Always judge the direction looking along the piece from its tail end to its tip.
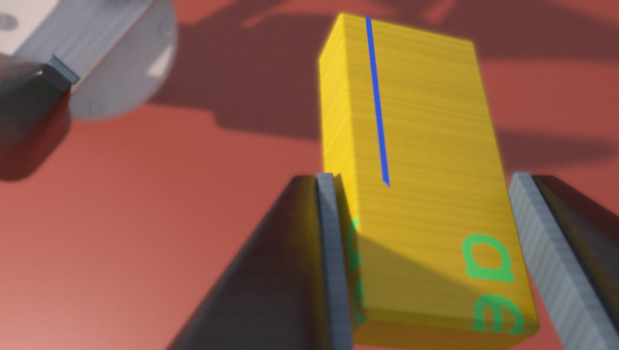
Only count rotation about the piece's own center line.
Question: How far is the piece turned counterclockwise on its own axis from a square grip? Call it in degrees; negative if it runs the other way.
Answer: -15.3

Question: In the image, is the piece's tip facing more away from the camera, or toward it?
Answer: away
